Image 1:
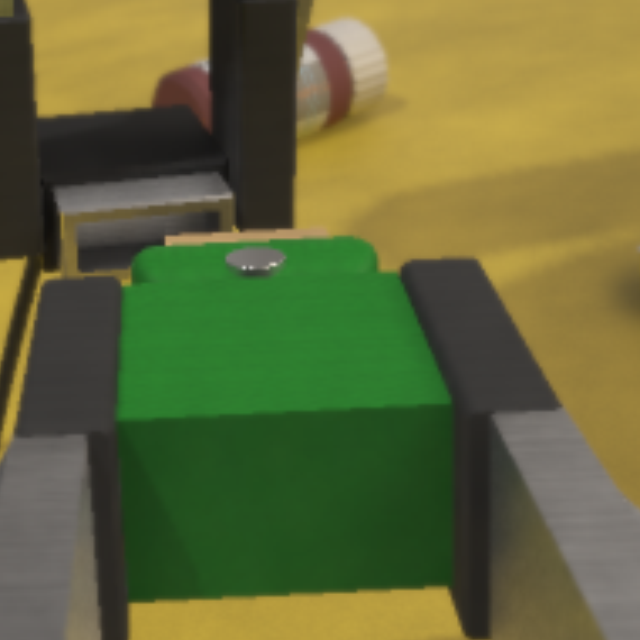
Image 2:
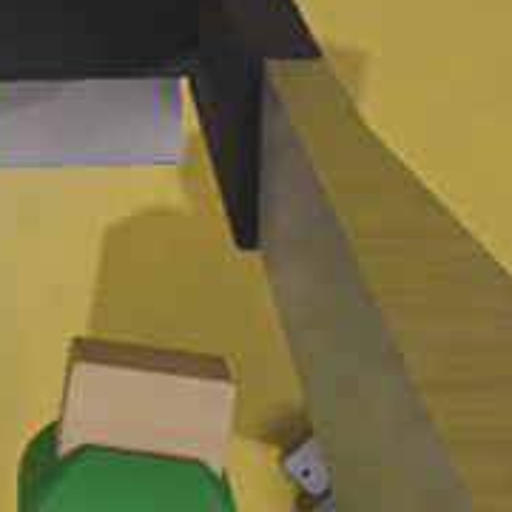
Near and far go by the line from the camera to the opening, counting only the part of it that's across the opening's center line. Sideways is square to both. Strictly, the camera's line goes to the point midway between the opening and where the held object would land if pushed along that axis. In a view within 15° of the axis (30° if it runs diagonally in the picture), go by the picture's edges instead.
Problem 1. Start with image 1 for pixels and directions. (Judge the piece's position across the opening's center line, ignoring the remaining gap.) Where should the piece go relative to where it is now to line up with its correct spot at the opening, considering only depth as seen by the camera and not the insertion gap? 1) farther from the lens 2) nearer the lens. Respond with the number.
1

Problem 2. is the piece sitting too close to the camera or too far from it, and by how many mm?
too close to the camera, 1.0 mm

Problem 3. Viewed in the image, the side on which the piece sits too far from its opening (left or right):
Right

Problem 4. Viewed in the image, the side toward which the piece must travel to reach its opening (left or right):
Left

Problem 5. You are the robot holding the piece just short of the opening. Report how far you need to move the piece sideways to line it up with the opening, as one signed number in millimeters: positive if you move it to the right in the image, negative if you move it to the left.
-8.0 mm

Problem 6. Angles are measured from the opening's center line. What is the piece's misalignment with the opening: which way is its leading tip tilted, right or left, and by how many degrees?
Right, 8 degrees

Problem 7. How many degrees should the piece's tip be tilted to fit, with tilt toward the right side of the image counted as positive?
-8°
